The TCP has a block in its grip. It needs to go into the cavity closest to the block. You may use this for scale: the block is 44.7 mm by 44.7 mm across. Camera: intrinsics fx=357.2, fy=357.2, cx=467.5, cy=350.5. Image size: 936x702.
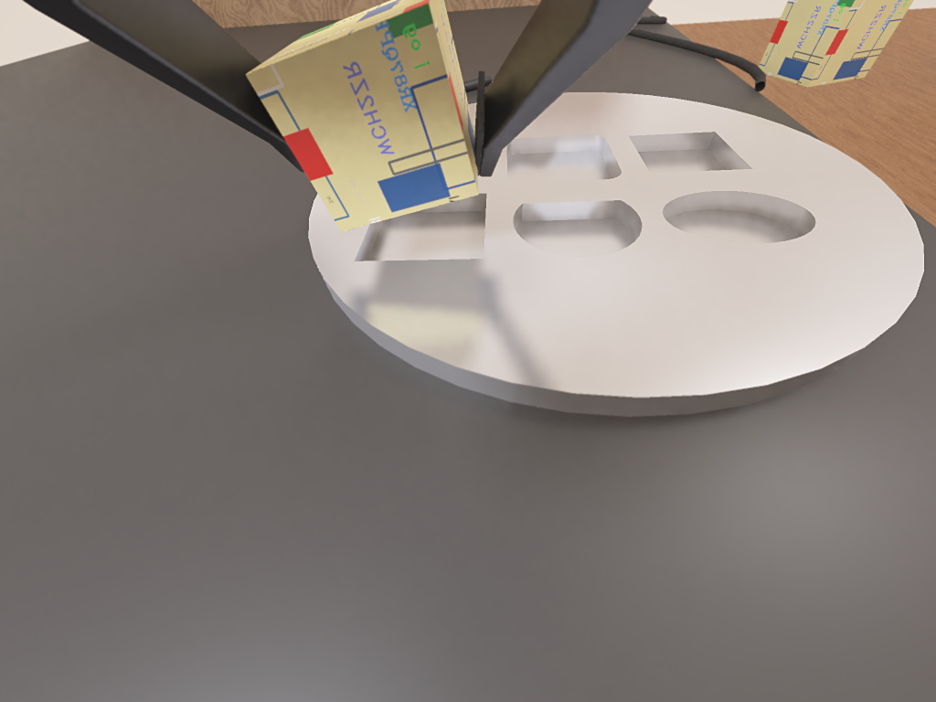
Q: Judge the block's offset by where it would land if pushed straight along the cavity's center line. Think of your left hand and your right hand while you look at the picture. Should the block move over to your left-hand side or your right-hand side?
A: It should move over to the right-hand side.
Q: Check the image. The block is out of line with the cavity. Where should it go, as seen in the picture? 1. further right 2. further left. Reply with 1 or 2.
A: 1
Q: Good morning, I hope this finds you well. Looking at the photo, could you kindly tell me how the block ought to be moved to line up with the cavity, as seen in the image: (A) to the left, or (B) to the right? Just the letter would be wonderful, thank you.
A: B
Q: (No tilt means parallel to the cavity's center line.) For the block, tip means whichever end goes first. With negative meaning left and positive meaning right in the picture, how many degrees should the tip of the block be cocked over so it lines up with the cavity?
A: -11°
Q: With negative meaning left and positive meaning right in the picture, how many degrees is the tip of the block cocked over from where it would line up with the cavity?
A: 11°
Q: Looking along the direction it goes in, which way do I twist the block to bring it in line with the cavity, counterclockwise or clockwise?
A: Twist it 3° clockwise.
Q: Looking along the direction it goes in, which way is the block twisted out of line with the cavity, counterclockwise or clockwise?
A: It's twisted 3° counterclockwise out of line.
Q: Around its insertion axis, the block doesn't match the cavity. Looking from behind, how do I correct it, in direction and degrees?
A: Clockwise by 3°
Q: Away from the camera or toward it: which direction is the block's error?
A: Toward the camera.
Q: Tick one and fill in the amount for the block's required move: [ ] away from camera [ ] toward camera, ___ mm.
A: Away from camera, 5.4 mm
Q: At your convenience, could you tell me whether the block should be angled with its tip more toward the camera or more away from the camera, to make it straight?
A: Away
